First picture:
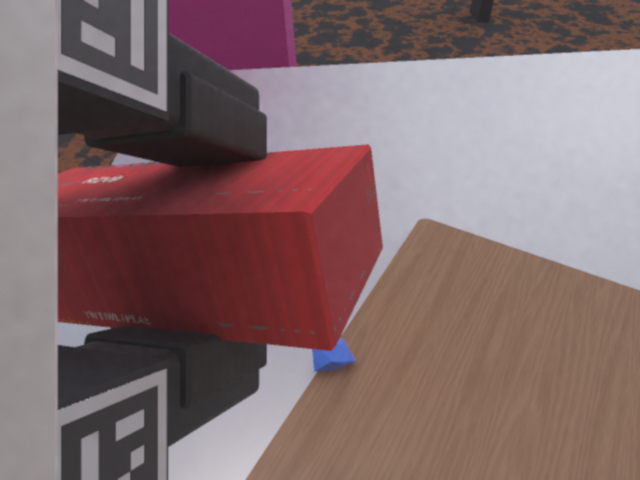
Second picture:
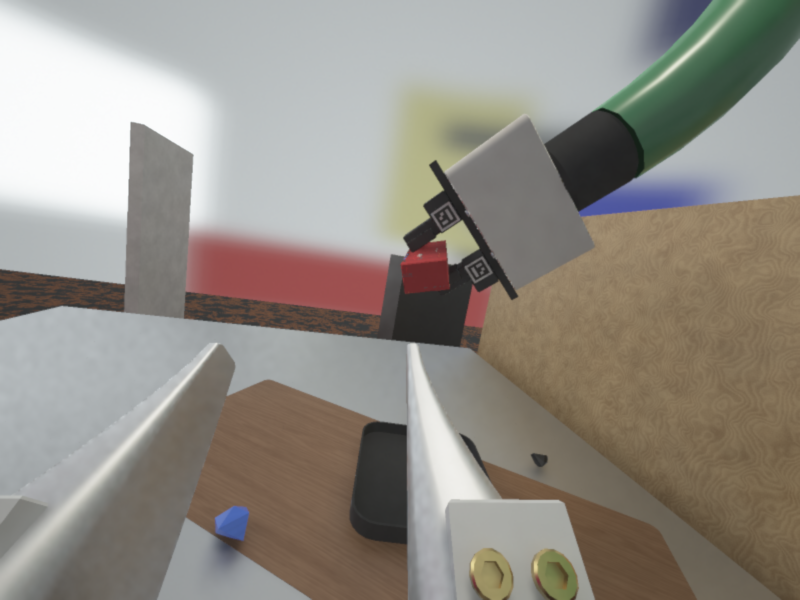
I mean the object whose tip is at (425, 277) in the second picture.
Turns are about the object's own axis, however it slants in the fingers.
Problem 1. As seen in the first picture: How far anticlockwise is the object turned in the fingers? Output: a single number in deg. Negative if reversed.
+26
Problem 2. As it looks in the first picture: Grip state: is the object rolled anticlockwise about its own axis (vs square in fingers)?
yes
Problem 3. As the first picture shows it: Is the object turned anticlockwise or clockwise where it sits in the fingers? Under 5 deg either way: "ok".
anticlockwise
